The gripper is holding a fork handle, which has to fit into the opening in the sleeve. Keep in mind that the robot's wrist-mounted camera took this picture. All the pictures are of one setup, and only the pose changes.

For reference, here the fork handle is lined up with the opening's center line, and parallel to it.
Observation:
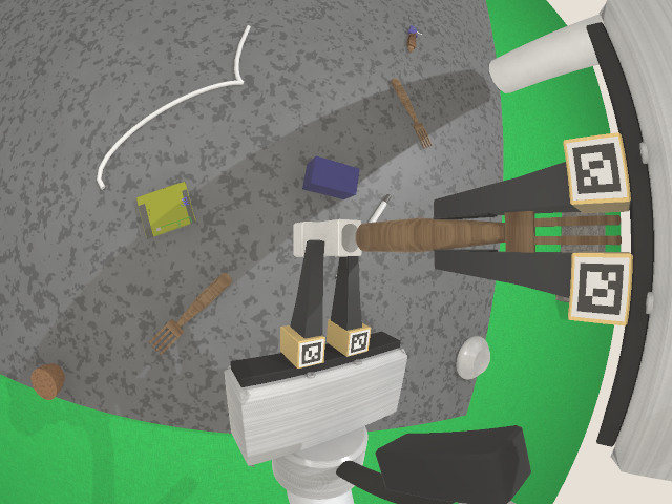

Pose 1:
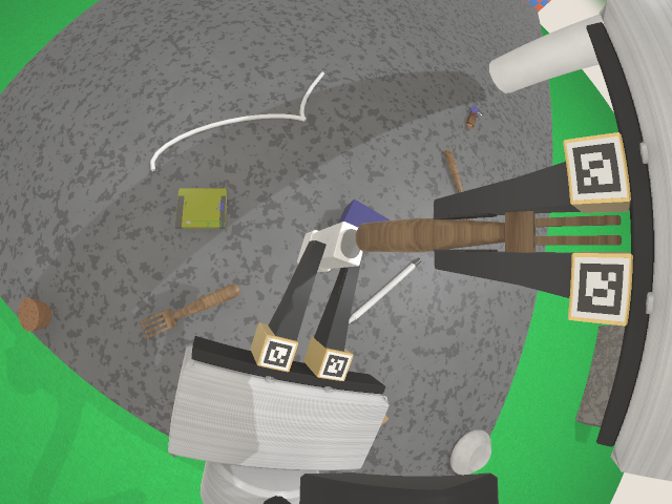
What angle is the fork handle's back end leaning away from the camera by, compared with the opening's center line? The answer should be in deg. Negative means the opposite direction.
6
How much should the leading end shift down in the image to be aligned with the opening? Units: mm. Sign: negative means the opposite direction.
2
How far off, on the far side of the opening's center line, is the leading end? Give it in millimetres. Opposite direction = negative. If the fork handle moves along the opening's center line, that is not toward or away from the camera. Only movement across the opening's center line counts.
4
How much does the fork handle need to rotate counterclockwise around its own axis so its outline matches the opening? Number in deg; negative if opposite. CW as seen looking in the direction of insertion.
-18

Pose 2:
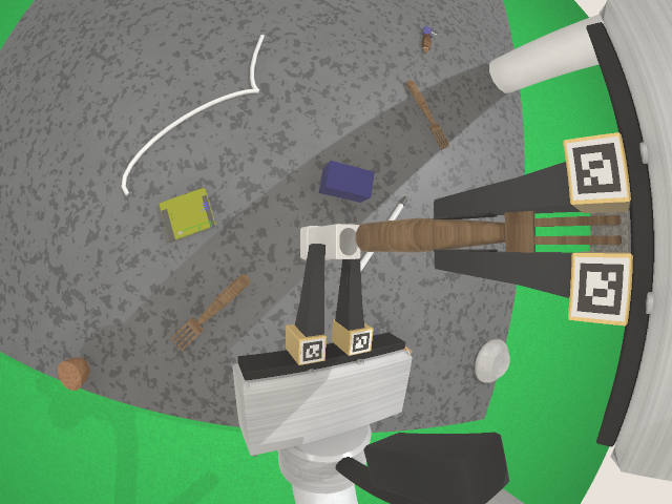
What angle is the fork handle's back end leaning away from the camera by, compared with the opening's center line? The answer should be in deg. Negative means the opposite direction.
6
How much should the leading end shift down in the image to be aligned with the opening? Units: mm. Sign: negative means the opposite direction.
2
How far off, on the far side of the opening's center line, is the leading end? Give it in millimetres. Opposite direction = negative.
-2
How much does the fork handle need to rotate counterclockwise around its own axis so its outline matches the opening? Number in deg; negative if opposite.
0

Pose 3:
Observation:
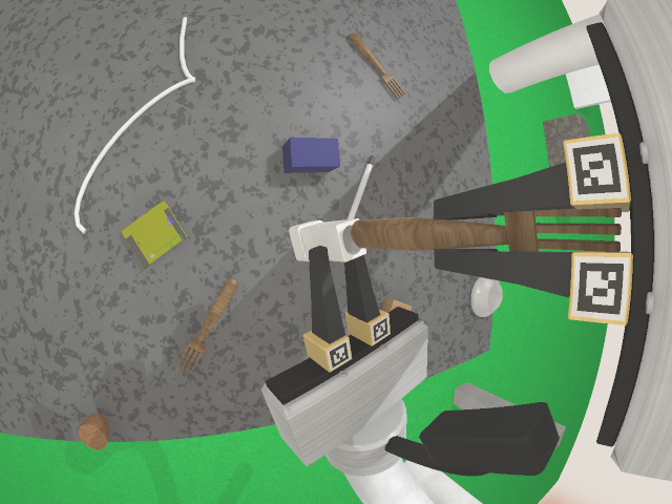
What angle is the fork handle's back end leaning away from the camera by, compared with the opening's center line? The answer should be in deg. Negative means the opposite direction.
3
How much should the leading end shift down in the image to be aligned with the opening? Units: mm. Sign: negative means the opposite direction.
3
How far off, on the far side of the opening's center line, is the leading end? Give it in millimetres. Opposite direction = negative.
-1
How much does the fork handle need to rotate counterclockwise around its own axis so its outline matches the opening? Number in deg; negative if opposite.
-11

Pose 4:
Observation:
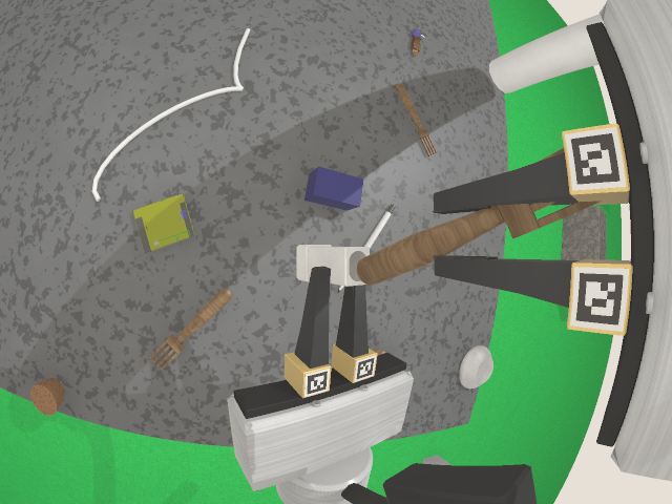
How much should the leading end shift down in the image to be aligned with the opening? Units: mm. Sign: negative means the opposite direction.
-4
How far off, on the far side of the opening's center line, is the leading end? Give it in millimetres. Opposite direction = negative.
2
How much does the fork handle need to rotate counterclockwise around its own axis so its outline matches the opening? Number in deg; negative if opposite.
-19

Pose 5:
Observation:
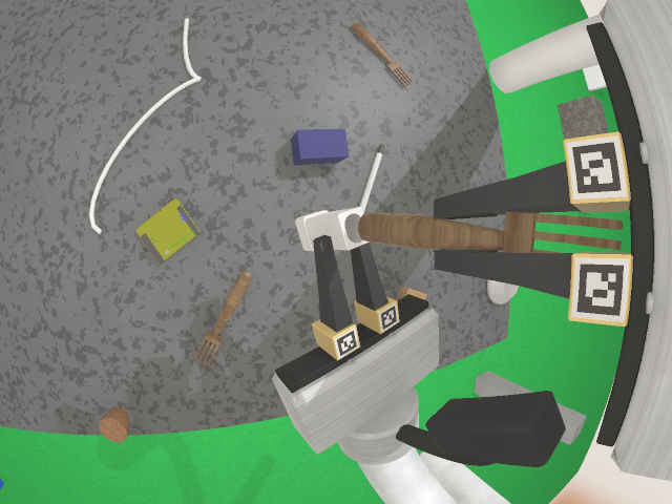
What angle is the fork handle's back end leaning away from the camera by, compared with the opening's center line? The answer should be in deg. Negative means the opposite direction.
1
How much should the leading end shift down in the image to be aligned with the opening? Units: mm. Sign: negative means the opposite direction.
1
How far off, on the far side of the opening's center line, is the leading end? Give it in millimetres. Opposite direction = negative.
2
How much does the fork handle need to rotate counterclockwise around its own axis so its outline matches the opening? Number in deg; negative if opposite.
19
